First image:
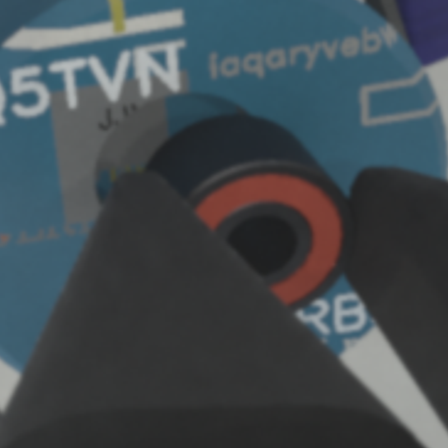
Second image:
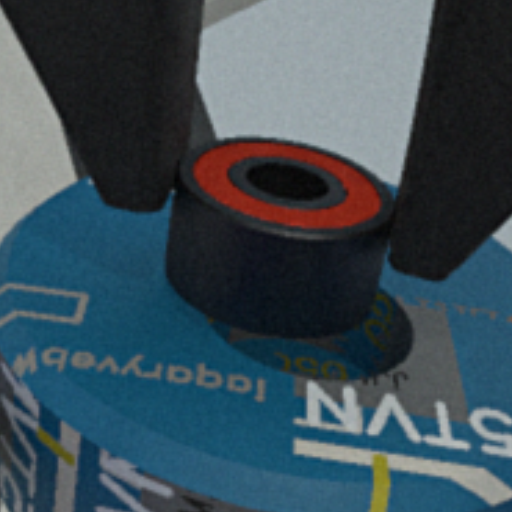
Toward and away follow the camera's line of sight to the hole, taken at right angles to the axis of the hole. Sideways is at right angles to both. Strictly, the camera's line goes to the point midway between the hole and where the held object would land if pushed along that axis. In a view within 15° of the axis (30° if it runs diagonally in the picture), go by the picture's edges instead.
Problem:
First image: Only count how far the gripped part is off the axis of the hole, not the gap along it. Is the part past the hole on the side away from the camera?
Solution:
Yes
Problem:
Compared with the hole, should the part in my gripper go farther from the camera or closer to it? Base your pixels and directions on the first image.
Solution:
It should go closer to the camera.
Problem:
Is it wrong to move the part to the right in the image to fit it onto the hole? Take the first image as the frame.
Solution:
Yes
